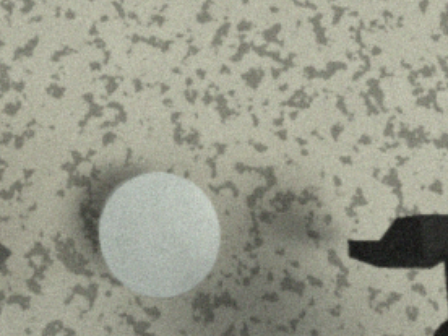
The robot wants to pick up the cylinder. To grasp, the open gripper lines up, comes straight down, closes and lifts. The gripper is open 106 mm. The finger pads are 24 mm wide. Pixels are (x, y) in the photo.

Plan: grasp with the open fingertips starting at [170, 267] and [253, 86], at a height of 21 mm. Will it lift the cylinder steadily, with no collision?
No.
